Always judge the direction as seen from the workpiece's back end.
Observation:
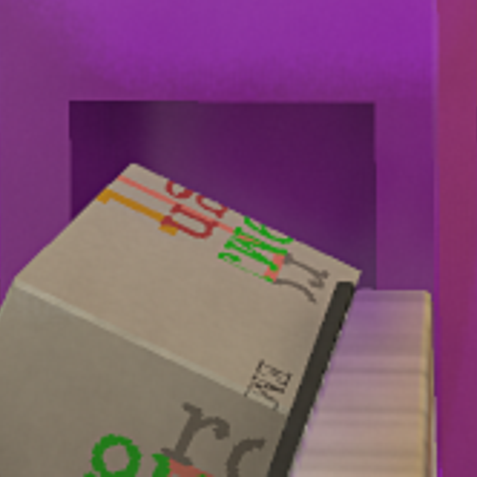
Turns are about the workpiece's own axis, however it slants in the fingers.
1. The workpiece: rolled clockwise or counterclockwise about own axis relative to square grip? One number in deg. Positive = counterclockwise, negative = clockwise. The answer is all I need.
-26

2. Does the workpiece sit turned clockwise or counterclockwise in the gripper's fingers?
Clockwise
